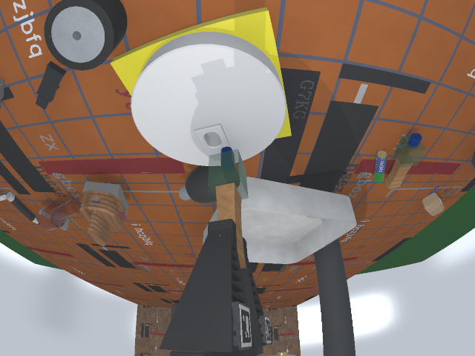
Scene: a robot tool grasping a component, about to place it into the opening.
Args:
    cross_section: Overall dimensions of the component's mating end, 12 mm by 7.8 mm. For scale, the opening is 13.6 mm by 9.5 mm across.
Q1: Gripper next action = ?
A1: Tilt the component's tail end 2° to the far side, pivoting on its leading end. Move the component 10.1 mm left and 10.4 mm to the near side. Then slide it straight in.
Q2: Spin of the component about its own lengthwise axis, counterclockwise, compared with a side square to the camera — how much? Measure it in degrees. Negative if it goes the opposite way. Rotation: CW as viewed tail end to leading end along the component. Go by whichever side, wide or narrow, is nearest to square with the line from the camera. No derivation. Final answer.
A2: +16
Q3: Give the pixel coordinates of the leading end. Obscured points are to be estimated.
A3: (227, 152)
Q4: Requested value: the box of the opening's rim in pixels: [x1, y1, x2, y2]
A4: [204, 132, 221, 147]
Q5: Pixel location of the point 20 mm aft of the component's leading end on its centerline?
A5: (228, 175)
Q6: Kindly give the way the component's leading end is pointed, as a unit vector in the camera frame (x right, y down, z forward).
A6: [-0.05, -0.79, 0.62]
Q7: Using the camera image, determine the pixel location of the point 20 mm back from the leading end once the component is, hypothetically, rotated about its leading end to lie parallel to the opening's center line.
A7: (227, 176)
